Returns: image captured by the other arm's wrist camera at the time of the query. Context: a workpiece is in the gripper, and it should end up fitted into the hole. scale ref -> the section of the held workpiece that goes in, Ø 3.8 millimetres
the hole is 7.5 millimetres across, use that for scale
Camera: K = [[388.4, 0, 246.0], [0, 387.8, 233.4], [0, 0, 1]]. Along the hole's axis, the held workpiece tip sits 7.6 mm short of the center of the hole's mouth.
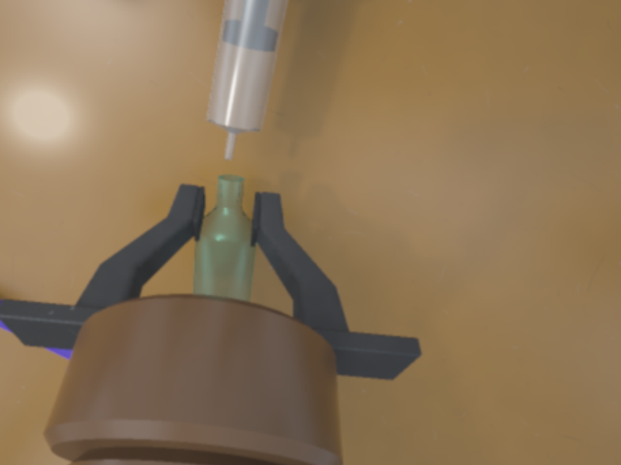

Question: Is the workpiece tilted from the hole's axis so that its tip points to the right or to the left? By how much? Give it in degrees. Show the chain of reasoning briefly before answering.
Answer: Tip at (228, 159)
50 mm back along its center line: (252, 22)
If it were straight, that would be at (238, 19)
The difference has a component of 14.2 px to the right
At about 2.8 px/mm, that's 14.2 / 2.8 = 5.1 mm
Its tail end leans asin(5.1 / 50) = 6° that way, so its tip points to the left
Final answer: left, 6°
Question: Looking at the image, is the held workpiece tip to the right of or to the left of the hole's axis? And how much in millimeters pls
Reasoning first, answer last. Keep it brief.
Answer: Tip at (228, 159), hole at (231, 177)
Gap along the axis ≈ 7.6 mm
Pushed straight in, it lands at (226, 177)
Its miss has a component of 4.6 px to the left
Scale that way ≈ 2.44 px/mm
Offset = 4.6 / 2.44 = 1.9 mm
Final answer: left, 1.9 mm
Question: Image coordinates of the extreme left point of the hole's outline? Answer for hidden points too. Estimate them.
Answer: (222, 177)
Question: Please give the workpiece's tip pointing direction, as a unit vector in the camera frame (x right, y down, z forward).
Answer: [-0.19, 0.93, 0.32]
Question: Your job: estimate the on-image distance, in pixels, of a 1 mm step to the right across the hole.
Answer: 2.4
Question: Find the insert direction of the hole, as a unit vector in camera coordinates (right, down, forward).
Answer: [-0.09, 0.92, 0.37]
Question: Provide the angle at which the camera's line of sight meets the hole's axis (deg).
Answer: 76°
